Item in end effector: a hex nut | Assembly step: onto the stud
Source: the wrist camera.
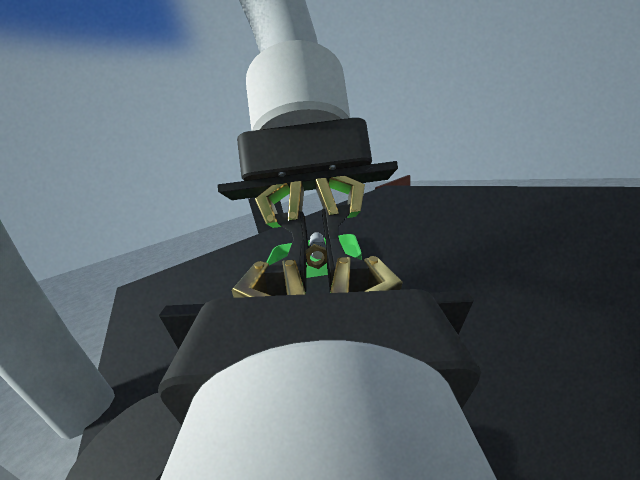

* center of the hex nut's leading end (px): x=315, y=254
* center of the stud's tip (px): x=318, y=253
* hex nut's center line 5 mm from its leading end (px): x=316, y=257
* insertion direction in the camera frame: [-0.03, -0.13, 0.99]
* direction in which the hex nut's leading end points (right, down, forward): [-0.16, -0.24, 0.96]
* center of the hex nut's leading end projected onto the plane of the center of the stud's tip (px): x=315, y=253
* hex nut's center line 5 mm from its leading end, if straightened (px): x=315, y=256

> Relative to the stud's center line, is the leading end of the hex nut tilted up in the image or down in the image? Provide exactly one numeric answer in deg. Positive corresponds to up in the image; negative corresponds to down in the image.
6

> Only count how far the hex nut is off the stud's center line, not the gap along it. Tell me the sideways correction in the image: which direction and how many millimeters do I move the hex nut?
Right, 1.8 mm

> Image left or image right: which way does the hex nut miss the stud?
Image left
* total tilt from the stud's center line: 10 degrees
